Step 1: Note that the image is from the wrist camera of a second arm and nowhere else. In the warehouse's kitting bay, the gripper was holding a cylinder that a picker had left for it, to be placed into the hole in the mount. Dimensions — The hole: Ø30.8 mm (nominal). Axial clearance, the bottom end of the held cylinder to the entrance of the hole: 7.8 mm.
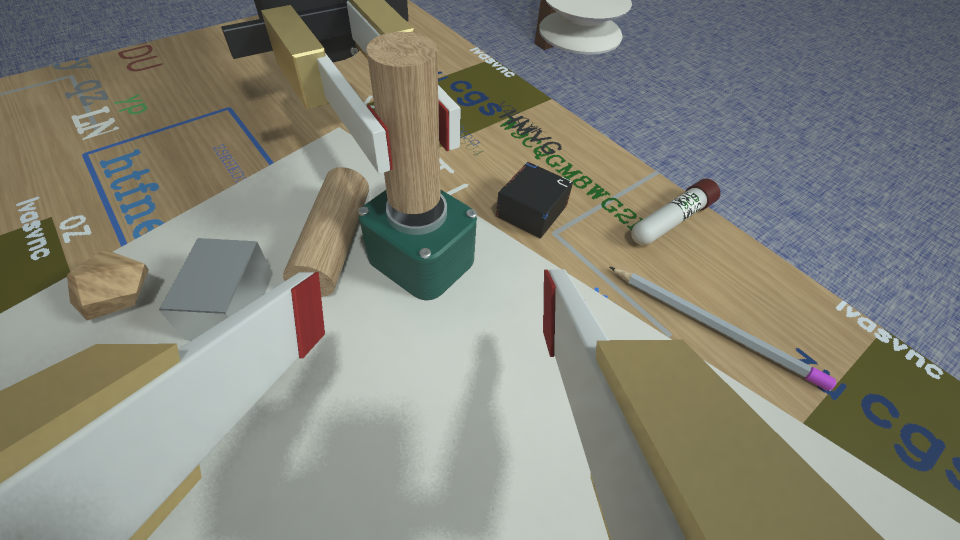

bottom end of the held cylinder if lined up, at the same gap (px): (415, 195)

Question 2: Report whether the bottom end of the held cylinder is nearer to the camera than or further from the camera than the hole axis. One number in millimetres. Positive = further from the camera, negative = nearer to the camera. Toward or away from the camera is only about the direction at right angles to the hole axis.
0
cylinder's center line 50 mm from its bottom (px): (407, 114)
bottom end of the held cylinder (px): (414, 195)
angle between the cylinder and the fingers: 90 deg
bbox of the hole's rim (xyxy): [388, 187, 444, 226]
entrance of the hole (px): (416, 206)
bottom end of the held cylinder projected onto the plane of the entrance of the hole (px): (414, 205)

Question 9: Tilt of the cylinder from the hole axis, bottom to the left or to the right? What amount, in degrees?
0 deg
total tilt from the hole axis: 0 deg
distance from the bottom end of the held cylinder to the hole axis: 1 mm
